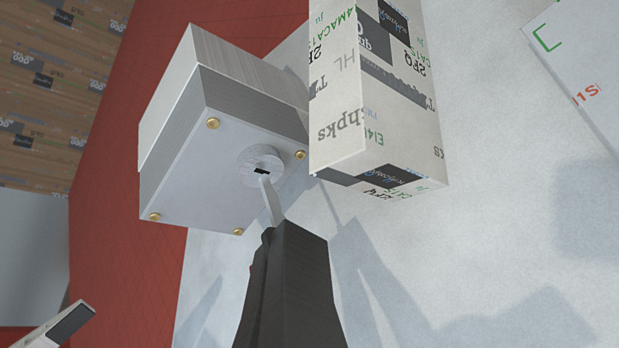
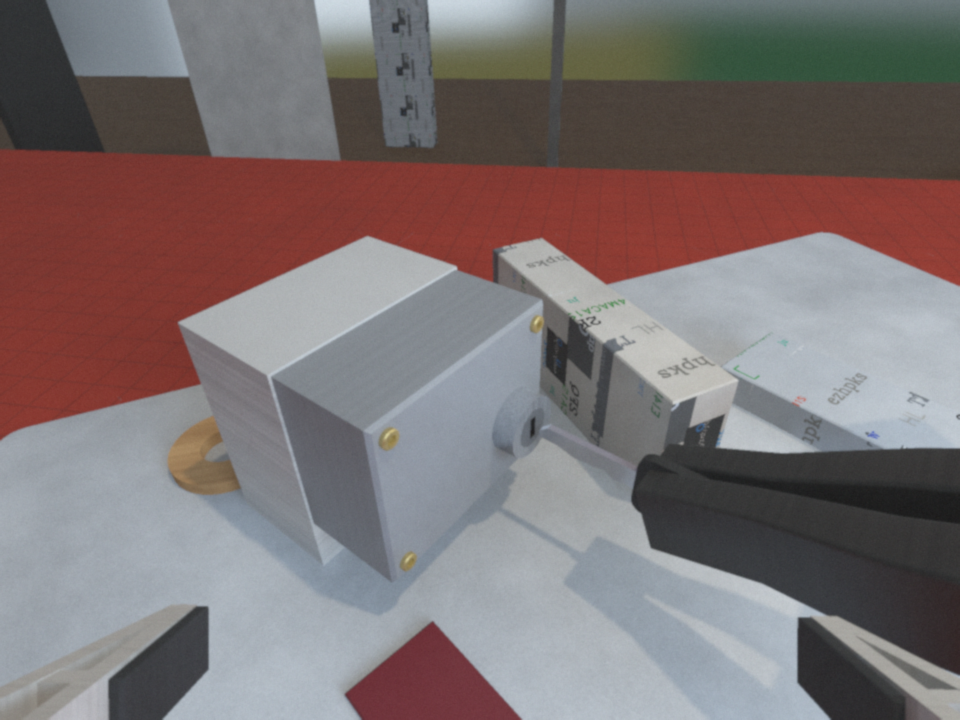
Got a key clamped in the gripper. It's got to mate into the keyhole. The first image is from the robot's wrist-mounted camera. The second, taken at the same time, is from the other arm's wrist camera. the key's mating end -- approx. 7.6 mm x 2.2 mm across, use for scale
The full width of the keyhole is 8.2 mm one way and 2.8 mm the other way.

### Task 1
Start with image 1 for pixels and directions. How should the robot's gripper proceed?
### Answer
Move the key 0.6 mm to the left. Then push it straight in.
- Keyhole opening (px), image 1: (262, 171)
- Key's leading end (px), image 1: (264, 175)
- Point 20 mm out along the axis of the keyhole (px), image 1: (271, 203)
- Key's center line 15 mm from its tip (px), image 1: (272, 199)
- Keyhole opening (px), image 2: (532, 427)
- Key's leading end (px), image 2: (540, 431)
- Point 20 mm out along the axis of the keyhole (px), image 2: (588, 454)
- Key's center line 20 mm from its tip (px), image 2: (597, 459)
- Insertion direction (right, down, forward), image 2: [-0.79, -0.34, 0.51]
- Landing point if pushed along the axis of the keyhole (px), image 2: (533, 427)
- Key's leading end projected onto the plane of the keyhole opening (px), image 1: (263, 171)
